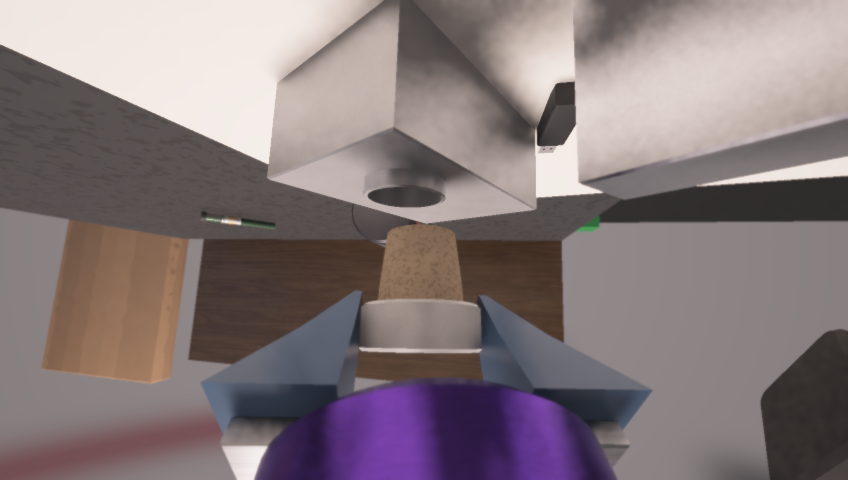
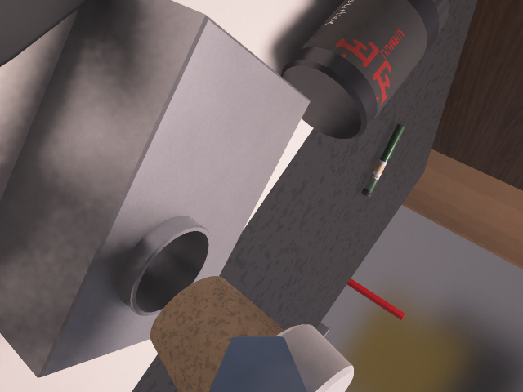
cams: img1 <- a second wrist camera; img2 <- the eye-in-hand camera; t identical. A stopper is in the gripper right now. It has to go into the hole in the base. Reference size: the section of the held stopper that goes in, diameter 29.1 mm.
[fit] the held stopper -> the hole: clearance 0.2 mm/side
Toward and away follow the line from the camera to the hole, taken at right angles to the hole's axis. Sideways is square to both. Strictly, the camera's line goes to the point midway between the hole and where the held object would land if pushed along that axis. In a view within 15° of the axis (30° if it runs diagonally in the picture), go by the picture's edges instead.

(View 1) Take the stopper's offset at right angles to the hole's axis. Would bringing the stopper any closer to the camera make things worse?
Yes
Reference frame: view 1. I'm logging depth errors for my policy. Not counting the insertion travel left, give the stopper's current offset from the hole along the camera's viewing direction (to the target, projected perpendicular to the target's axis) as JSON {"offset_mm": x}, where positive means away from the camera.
{"offset_mm": -7.5}
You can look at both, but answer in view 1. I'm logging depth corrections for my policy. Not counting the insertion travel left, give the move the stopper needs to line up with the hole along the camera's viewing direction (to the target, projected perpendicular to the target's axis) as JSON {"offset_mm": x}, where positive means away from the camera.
{"offset_mm": 7.5}
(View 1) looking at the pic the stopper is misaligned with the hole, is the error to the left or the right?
to the right
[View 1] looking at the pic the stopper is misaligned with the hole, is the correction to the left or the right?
to the left
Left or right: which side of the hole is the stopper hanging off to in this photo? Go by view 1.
right
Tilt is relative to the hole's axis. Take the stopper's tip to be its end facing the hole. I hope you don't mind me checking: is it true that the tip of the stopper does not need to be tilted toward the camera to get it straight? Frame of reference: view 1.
No
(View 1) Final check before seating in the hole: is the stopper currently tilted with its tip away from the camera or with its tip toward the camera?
It is tilted with its tip 9° away from the camera.
